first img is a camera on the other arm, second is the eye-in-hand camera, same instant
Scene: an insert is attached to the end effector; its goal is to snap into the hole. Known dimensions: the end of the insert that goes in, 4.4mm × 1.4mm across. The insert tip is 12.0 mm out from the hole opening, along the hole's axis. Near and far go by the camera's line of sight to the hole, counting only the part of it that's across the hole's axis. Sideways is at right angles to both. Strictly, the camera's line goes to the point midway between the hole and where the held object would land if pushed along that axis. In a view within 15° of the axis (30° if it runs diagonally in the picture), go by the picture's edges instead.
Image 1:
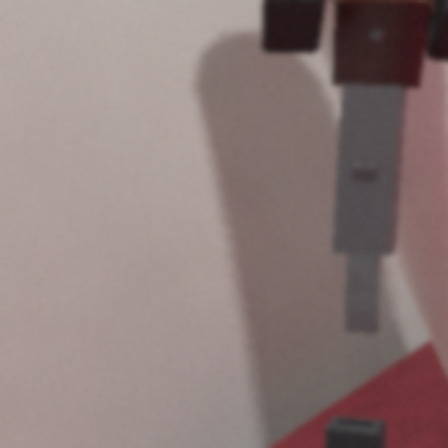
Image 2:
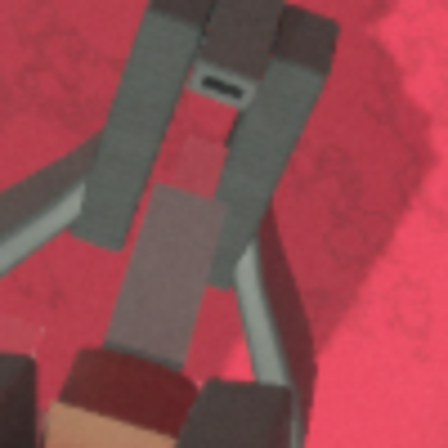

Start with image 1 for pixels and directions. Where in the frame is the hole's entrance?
(356, 422)
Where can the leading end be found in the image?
(361, 331)
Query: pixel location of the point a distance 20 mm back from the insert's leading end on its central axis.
(369, 177)
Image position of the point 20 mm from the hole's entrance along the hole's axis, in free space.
(360, 272)
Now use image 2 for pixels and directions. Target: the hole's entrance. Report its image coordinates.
(222, 87)
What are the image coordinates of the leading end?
(205, 146)
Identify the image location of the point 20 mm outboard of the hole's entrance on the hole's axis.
(185, 205)
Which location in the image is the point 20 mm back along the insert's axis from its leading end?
(164, 279)
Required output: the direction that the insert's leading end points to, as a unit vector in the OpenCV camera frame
[0.06, -0.70, 0.71]
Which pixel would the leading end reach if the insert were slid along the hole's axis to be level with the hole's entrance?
(227, 78)
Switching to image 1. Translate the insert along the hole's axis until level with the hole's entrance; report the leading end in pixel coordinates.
(359, 419)
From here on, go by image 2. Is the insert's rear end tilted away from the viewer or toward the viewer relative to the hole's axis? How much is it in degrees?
0°
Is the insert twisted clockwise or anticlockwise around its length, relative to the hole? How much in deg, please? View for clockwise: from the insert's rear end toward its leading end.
Unclear from this view: probably between 21° clockwise and 13° anticlockwise. A closer look or another angle would help.
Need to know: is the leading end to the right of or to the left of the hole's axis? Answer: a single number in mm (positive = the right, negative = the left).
0.2
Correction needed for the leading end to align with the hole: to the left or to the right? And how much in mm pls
0.2 mm left
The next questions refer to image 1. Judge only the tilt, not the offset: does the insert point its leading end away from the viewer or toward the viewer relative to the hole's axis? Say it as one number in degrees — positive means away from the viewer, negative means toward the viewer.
0
